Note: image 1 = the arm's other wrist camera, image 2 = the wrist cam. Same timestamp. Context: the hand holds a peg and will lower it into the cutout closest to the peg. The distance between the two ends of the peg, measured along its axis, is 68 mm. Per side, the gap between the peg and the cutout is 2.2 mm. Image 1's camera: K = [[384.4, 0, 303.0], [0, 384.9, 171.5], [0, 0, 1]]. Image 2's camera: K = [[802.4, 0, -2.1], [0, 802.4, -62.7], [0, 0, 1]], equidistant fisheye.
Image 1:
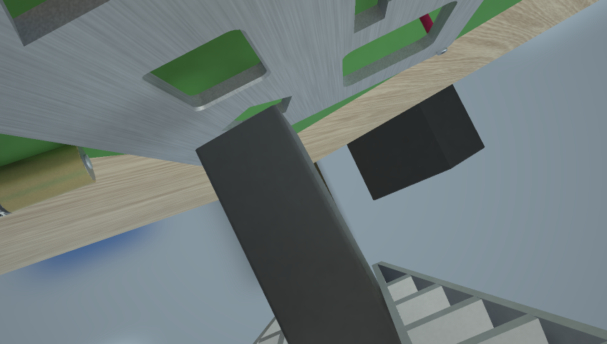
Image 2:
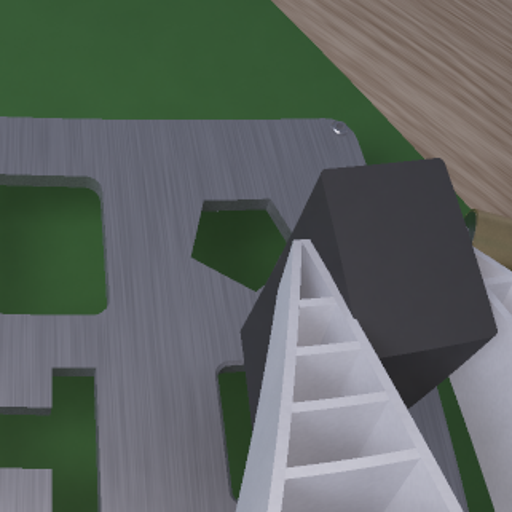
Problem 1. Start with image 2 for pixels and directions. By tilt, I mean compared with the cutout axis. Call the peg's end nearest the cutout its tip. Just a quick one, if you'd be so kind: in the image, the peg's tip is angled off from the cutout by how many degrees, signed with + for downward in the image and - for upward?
-5.6°
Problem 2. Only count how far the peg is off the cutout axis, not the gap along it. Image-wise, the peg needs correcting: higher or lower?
Lower
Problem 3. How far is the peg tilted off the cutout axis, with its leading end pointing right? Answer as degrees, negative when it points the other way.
3.9
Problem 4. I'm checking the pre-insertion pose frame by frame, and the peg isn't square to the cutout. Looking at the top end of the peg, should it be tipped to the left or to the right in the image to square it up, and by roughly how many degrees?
To the right, about 3.9°
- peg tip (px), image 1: (253, 141)
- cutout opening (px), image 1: (214, 77)
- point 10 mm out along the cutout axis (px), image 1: (228, 108)
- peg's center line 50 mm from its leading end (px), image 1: (337, 303)
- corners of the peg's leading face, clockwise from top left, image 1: (193, 150), (275, 103), (298, 135), (237, 169)
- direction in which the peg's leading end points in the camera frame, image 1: [-0.46, -0.86, 0.19]
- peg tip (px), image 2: (297, 389)
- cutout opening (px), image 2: (279, 427)
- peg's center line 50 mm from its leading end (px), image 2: (371, 299)
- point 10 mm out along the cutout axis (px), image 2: (292, 412)
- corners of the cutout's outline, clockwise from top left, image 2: (217, 364), (317, 356), (343, 489), (234, 503)
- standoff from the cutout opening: 21.7 mm
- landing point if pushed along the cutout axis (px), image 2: (270, 423)
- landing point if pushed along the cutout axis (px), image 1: (223, 75)
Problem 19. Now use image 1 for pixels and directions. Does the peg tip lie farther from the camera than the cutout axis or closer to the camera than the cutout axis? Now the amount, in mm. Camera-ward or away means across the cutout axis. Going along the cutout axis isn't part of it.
farther, 0.8 mm
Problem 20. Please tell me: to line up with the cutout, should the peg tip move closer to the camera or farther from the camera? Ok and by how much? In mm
closer, 0.8 mm
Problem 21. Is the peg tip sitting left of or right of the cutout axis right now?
right
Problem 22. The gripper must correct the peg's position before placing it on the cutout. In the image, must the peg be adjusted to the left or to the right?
To the left
